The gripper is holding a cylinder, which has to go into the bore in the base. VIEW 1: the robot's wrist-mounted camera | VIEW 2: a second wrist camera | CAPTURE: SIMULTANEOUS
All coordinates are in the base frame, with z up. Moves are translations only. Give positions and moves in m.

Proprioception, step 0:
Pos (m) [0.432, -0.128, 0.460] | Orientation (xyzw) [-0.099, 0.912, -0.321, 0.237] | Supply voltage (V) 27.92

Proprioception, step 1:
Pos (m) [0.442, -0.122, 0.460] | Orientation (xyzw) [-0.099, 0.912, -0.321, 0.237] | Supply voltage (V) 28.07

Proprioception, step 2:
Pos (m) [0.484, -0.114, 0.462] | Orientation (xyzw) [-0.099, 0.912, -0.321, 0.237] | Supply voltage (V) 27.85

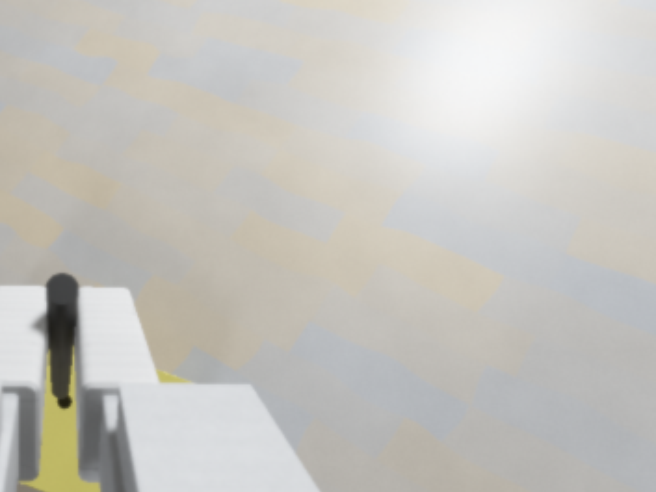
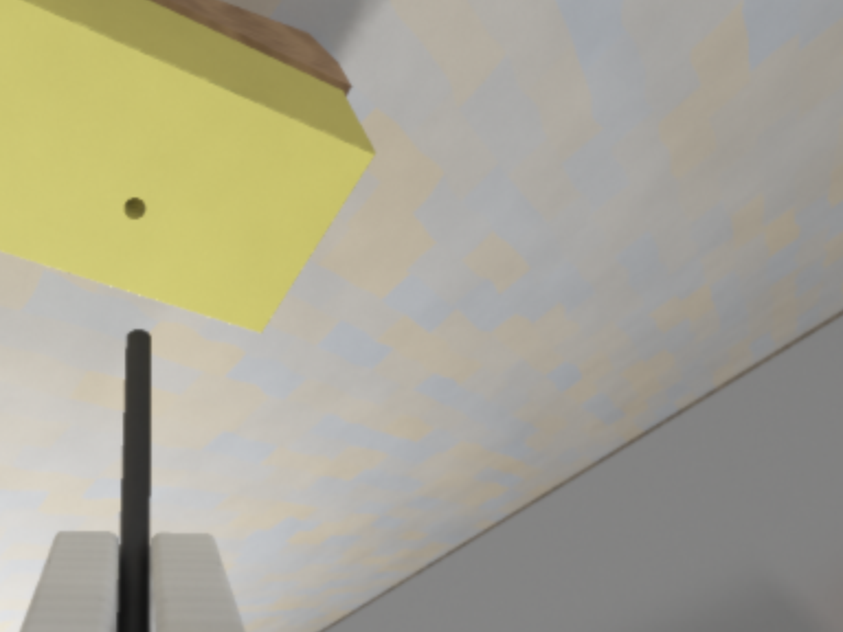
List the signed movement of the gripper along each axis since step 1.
[0.042, 0.008, 0.002]
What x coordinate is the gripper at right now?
0.484 m
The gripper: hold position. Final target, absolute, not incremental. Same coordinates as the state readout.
[0.484, -0.114, 0.462]
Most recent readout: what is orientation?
[-0.099, 0.912, -0.321, 0.237]
